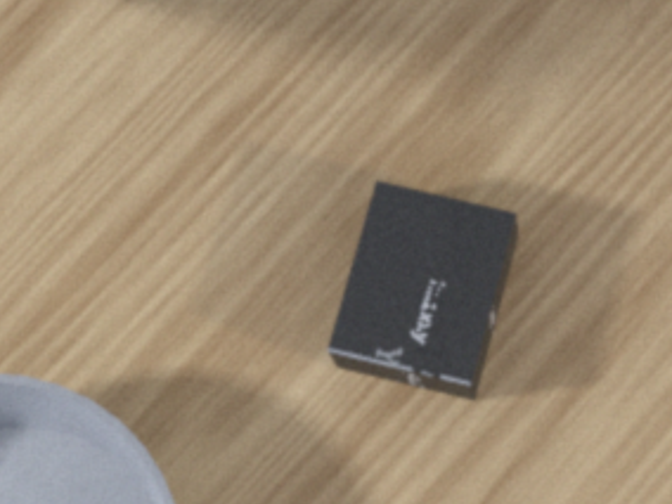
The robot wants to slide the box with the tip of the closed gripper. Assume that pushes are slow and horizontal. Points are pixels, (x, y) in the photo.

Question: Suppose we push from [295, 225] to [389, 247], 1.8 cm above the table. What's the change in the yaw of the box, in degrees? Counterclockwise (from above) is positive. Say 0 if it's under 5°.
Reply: -14
